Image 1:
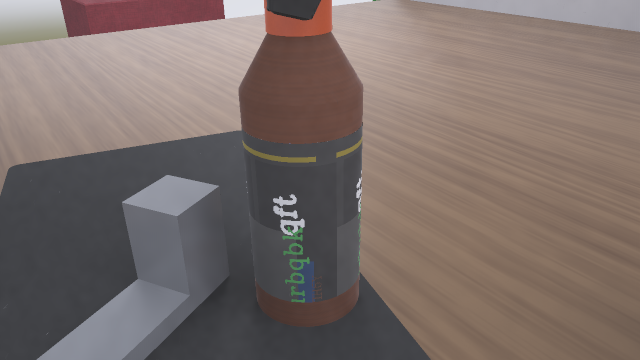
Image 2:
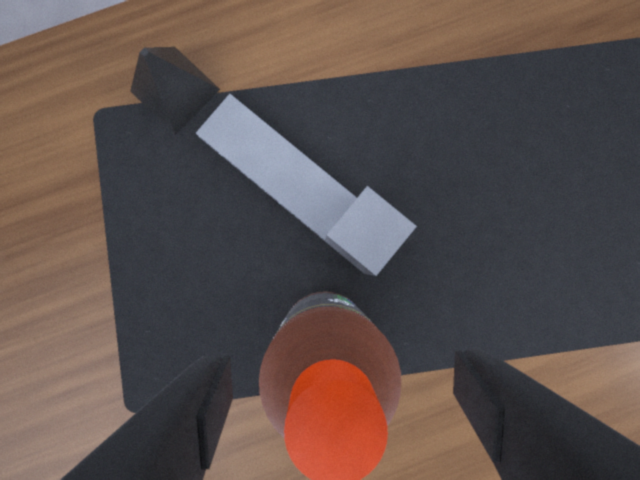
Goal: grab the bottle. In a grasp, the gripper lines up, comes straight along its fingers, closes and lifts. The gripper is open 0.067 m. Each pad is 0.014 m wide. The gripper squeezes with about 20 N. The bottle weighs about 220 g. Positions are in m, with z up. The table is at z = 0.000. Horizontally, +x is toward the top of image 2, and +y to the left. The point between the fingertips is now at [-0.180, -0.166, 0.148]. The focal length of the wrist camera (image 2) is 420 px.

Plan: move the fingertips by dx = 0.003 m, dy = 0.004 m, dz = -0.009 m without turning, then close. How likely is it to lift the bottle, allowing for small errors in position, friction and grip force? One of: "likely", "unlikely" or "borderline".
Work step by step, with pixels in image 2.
Open fingertips: [224, 361] and [431, 356]
Their height above the table: 0.139 m
Way in: clear.
The fingers overlap it by 0.024 m from their tips.
Width at the pads: 0.027 m
Once gripped, the pads press on it about 5° from head-on.
Weight: about 220 g
Center of mass: [327, 356]
The pads can hold that.
Answer: likely
